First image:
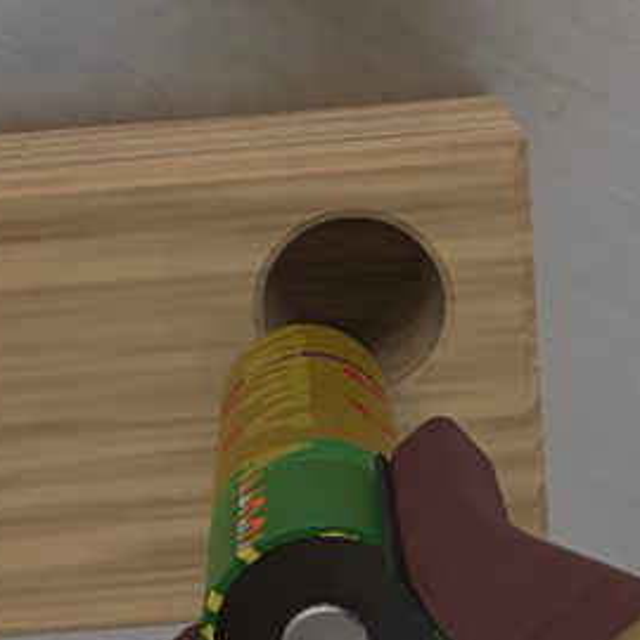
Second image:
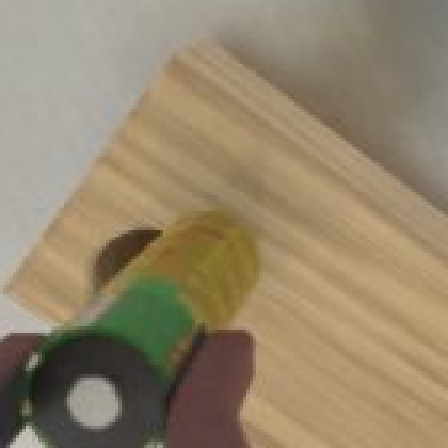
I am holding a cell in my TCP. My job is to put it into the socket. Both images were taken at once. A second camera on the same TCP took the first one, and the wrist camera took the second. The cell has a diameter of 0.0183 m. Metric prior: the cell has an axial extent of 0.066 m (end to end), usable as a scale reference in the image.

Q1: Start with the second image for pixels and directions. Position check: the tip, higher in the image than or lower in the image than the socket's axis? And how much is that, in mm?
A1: Higher, 4.4 mm
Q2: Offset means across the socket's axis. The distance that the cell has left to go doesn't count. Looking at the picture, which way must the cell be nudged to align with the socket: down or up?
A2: Down
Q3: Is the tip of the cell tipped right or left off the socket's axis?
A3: Right
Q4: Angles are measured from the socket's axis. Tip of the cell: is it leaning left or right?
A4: Right.
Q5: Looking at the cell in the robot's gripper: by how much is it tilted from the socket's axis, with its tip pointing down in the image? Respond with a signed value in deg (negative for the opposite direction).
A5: 0
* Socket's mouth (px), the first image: (354, 308)
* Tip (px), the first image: (304, 404)
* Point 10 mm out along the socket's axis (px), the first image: (356, 331)
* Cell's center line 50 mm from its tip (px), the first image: (318, 568)
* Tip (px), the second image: (209, 261)
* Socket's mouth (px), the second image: (147, 285)
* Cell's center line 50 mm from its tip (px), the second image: (131, 357)
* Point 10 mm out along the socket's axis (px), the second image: (133, 301)
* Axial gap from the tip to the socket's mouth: 0.4 mm
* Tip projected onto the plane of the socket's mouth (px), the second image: (209, 260)
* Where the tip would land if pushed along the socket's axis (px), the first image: (304, 403)
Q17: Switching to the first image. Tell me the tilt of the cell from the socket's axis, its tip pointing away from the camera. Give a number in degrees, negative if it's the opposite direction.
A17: 1
